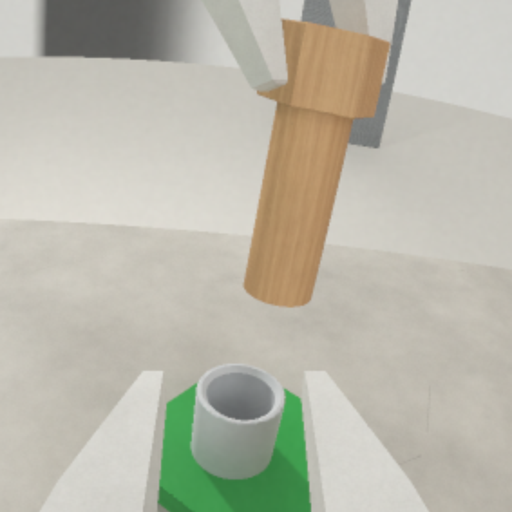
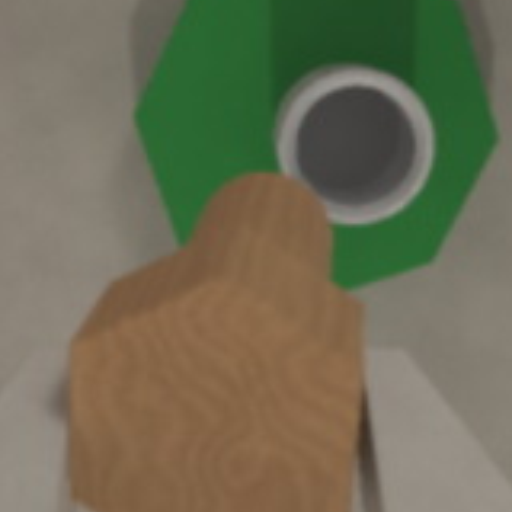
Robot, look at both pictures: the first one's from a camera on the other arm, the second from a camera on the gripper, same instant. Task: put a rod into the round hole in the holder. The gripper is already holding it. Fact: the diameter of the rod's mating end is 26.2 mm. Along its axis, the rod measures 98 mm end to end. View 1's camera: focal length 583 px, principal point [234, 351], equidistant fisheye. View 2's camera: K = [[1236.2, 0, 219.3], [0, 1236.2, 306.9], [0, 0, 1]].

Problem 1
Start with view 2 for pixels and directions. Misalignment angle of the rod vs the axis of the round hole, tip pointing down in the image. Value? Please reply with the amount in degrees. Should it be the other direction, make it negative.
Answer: -4.2

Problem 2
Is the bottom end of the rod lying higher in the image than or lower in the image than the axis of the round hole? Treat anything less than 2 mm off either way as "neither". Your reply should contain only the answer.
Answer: lower

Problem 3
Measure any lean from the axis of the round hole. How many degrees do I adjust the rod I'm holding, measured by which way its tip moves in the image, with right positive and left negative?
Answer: -5.2°

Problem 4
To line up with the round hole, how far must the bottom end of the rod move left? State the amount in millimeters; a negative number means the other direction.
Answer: -20.5

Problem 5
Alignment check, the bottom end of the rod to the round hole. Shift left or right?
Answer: right
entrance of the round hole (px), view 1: [241, 391]
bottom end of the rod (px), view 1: [277, 290]
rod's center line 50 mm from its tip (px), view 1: [304, 162]
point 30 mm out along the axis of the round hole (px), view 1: [252, 327]
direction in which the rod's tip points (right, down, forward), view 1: [-0.16, 0.84, 0.52]
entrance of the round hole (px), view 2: [356, 147]
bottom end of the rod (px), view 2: [265, 238]
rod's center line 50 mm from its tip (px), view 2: [243, 315]
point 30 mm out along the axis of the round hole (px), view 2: [371, 162]
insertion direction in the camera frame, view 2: [0.01, -0.23, 0.97]
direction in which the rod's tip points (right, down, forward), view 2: [0.10, -0.30, 0.95]
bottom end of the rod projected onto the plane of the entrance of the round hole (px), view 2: [261, 213]
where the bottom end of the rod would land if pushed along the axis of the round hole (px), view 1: [265, 355]

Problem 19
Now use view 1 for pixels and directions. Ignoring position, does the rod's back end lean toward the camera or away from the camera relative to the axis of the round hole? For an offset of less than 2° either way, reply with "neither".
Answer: away

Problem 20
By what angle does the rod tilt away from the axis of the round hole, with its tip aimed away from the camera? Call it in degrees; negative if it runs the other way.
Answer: -6.6
